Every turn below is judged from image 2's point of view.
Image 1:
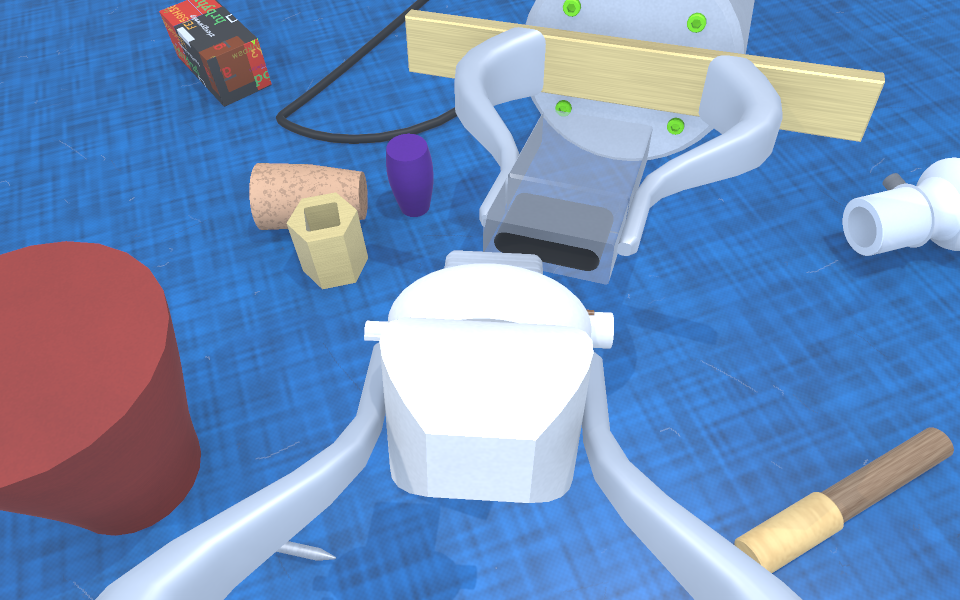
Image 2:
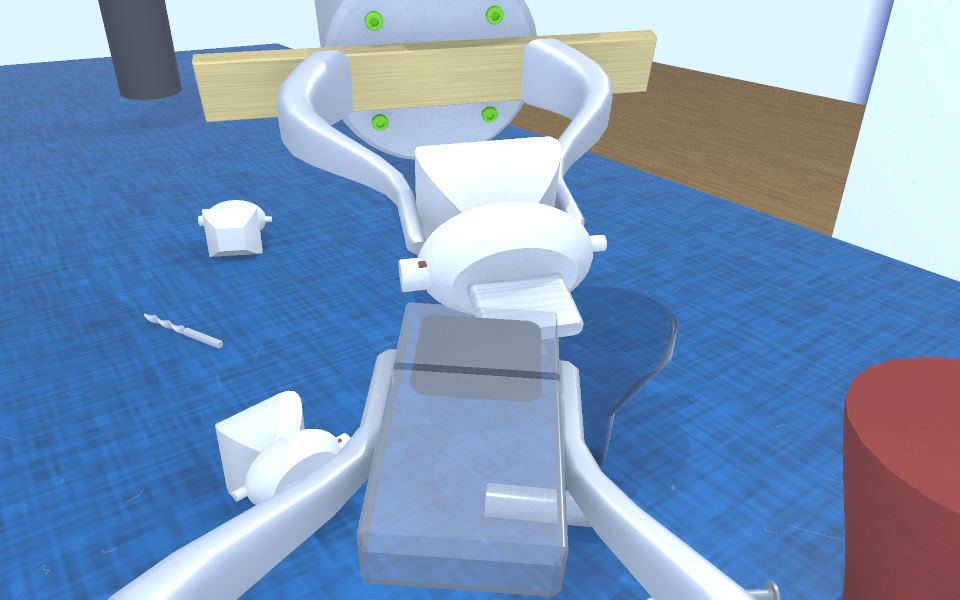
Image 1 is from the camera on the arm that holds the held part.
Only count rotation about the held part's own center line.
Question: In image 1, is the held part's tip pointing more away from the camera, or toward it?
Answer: away
